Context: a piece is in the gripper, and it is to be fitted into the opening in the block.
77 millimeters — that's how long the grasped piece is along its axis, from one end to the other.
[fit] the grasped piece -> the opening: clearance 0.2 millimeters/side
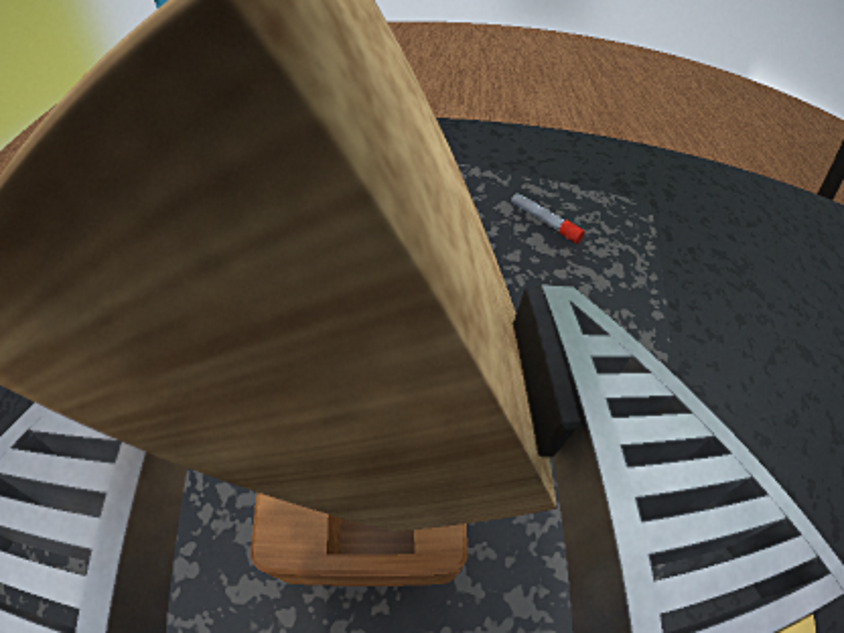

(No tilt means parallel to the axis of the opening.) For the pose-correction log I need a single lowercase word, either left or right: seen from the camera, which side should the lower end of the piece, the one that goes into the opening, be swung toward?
left

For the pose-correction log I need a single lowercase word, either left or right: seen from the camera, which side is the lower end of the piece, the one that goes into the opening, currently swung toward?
right

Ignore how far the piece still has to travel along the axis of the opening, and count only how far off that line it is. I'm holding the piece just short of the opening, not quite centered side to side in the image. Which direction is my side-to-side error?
Rightward.

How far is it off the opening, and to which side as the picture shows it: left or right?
24.7 mm to the right

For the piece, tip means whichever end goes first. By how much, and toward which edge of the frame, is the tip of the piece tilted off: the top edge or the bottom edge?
5° toward the top edge

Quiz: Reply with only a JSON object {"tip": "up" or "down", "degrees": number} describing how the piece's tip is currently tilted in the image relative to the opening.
{"tip": "up", "degrees": 5}

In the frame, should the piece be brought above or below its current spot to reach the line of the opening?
Above
